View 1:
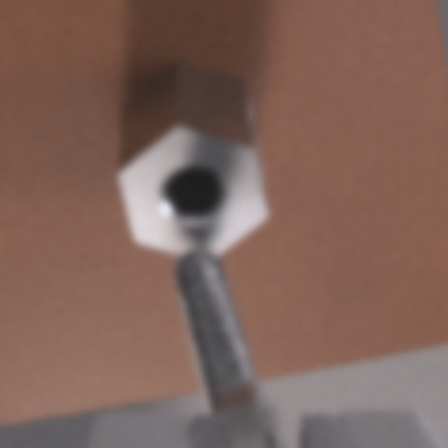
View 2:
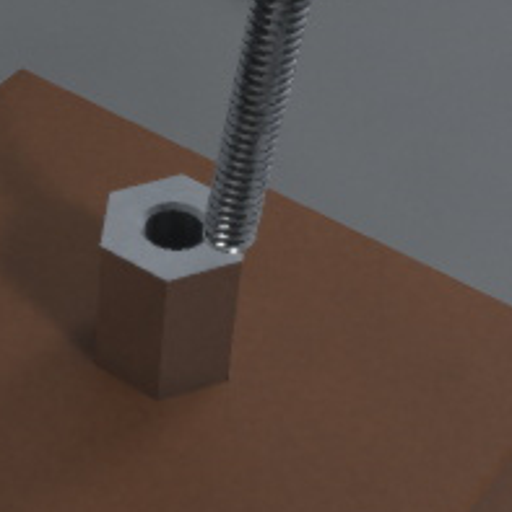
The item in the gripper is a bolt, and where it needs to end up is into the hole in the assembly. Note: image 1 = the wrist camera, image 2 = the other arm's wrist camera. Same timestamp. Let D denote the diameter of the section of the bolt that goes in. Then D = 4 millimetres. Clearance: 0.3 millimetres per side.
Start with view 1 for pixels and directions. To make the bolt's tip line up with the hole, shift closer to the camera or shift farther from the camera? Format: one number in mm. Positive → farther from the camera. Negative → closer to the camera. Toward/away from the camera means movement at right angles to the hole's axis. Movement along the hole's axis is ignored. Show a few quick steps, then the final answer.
View 1: tip at (197, 267), hole at (193, 195)
View 2: tip at (227, 238), hole at (174, 225)
Let g be the gap along the axis, d the offset away from view 1's camera, and s the offset to the right in view 1
s ≈ 0.0 mm
In view 1 it looks 5.7 mm out along the axis: 0.46 g + 0.89 d = 5.7
In view 2 it looks -0.6 mm out along the axis: 0.74 g - 0.44 d + 0.5 s = -0.6
Solving: g = 2.3 mm, d = 5.2 mm
Final answer: -5.2
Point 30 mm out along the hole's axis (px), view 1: (203, 414)
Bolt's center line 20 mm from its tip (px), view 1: (237, 412)
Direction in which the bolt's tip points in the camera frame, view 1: [-0.07, -0.38, 0.92]
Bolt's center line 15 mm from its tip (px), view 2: (266, 65)
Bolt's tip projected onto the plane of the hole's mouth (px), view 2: (225, 260)
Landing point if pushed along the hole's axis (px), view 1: (196, 253)
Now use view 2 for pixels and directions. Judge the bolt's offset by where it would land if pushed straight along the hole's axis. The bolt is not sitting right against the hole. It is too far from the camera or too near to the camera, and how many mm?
Too near to the camera, by 3.3 mm.
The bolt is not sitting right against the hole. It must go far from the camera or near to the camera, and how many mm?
Far from the camera, by 3.3 mm.
